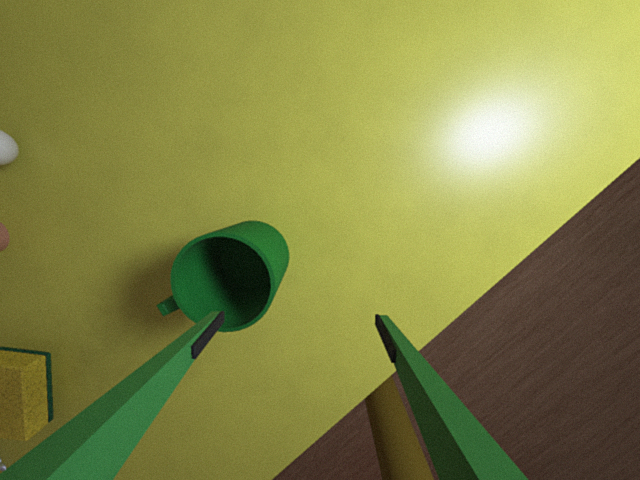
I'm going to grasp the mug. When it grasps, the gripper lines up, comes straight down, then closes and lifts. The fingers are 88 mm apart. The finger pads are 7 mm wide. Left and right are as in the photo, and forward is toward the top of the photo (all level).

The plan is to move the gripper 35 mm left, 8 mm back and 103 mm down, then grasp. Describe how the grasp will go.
It's held firmly, and lifts cleanly.

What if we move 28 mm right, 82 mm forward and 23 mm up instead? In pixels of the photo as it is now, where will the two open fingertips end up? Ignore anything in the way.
[256, 165] and [454, 170]

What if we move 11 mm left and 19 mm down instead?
[217, 303] and [351, 305]

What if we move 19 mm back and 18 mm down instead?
[236, 329] and [368, 332]

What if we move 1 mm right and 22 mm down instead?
[238, 300] and [369, 303]

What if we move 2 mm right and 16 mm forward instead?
[226, 289] and [379, 292]

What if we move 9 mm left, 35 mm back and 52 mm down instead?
[239, 326] and [348, 328]

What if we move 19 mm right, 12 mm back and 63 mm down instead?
[275, 294] and [381, 296]

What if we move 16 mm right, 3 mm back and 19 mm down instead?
[260, 307] and [393, 309]
